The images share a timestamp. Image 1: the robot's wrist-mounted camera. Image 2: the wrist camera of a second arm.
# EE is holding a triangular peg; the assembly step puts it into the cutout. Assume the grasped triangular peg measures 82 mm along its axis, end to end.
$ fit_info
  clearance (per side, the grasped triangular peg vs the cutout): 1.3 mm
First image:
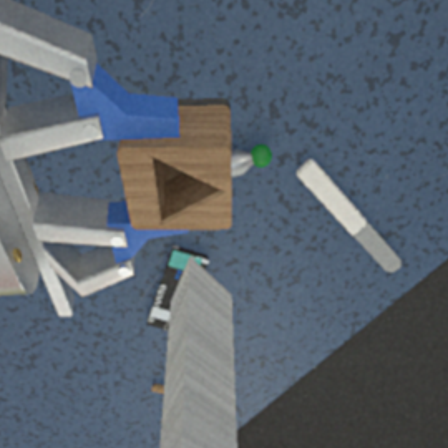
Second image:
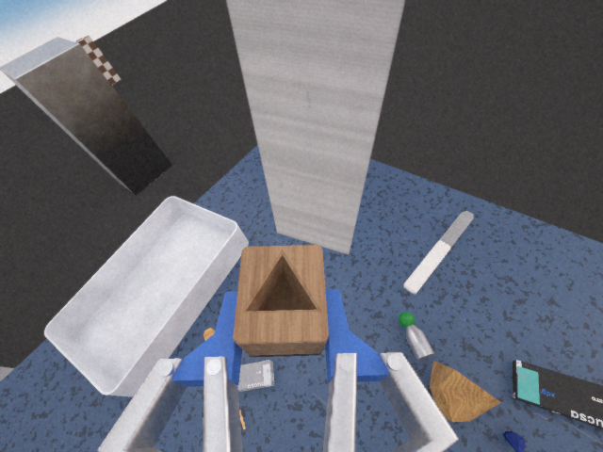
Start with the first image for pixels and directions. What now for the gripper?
Tilt the triangular peg's rear end 2.4° further from the camera, pivoting on its tip. Roll it 22.0° anticlockwise, as seen from its rear end. Shift the triangular peg 8.0 mm to the left and 11.1 mm nearer to the camera. Then guide it straight in.
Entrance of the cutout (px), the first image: [178, 192]
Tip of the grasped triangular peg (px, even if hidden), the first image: [197, 283]
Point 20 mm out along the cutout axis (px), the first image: [174, 231]
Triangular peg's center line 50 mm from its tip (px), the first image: [193, 418]
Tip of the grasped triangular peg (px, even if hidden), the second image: [318, 227]
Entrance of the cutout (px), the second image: [281, 289]
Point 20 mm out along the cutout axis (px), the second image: [277, 266]
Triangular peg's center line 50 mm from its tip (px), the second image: [323, 16]
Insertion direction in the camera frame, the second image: [0.00, 0.53, 0.85]
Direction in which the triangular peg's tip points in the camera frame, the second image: [0.04, 0.54, 0.84]
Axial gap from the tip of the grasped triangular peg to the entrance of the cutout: 30.4 mm
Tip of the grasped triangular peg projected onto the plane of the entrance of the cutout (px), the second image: [314, 271]
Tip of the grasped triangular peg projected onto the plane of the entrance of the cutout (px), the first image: [200, 222]
